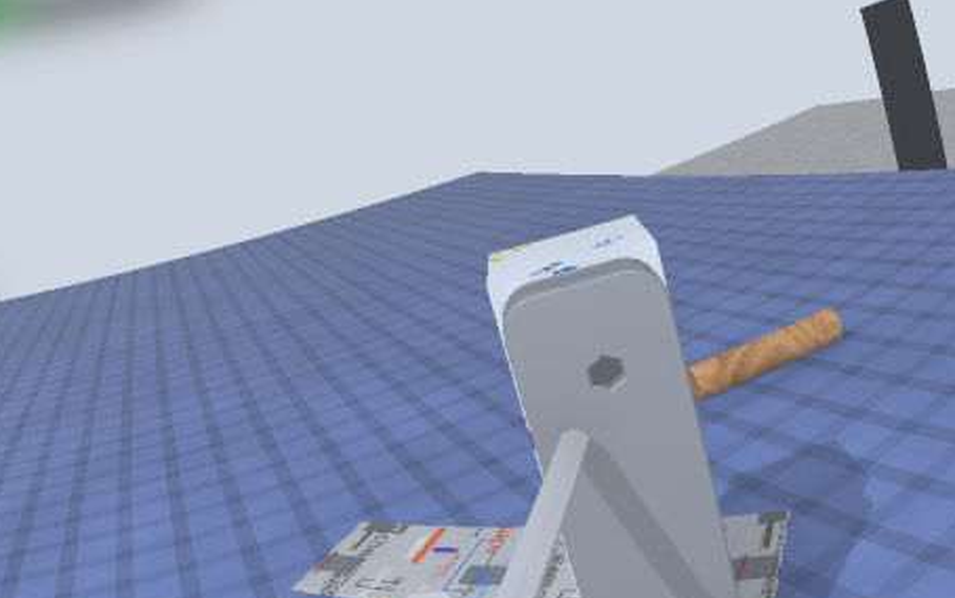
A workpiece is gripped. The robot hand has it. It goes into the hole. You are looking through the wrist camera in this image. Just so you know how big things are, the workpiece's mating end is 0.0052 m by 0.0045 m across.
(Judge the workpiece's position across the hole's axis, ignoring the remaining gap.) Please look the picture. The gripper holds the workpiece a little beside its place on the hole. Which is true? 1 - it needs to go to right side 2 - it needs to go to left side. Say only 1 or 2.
1
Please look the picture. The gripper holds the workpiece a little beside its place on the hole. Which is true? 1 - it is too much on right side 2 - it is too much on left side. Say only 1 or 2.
2
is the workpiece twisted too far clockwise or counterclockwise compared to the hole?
clockwise
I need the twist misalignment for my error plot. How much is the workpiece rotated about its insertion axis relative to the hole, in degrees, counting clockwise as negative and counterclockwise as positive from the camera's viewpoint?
-18°
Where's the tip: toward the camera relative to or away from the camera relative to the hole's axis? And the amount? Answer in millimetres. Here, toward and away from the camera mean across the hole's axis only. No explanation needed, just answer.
9.6 mm away
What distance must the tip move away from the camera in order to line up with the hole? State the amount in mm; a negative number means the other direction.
-9.6
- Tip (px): [575, 440]
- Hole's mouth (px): [607, 374]
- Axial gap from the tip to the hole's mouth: 1.9 mm
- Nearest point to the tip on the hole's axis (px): [608, 378]
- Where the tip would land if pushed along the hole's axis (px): [574, 435]
